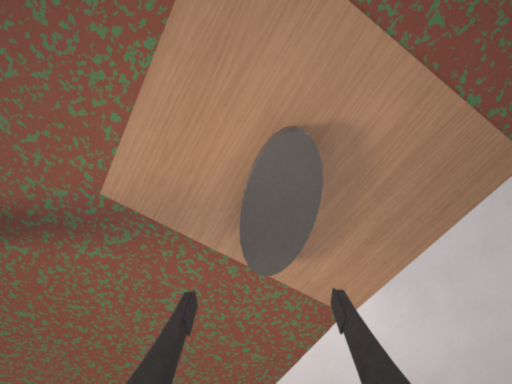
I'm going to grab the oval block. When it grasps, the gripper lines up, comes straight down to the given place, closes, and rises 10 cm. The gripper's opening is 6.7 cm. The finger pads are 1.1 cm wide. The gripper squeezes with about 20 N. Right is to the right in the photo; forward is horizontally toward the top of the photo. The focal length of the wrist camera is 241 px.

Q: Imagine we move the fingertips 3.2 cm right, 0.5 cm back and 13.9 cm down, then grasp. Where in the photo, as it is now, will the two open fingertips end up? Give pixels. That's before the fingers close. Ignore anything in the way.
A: [259, 191] and [324, 189]

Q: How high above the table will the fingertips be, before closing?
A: 0.7 cm

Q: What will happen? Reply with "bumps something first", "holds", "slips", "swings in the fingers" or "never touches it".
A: bumps something first

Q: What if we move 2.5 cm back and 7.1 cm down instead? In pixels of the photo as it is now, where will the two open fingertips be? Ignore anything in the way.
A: [220, 248] and [302, 246]
